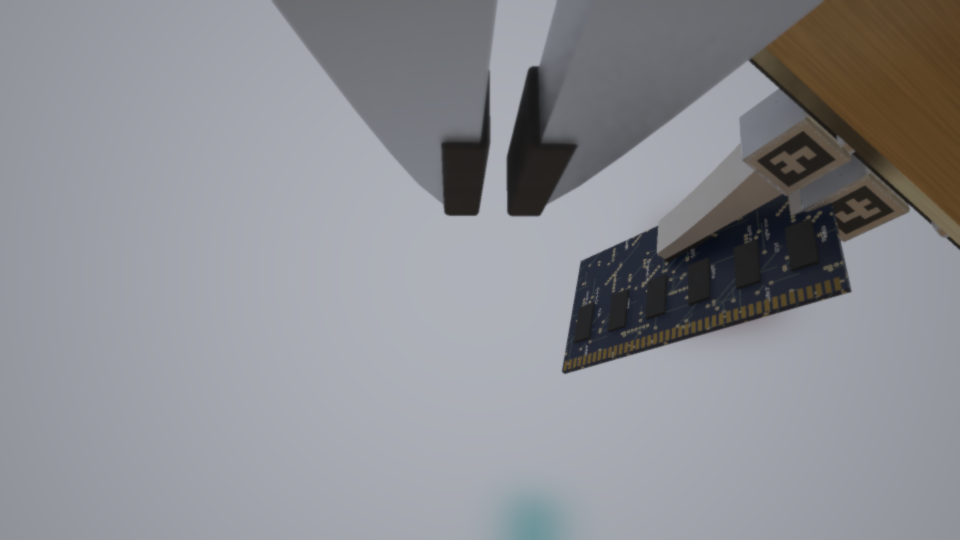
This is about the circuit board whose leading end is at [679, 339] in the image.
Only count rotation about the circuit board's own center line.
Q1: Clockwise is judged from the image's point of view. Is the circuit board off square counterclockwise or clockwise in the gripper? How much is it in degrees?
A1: clockwise, 9 deg
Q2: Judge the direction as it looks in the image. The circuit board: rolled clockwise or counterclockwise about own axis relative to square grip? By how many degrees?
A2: clockwise, 9 deg
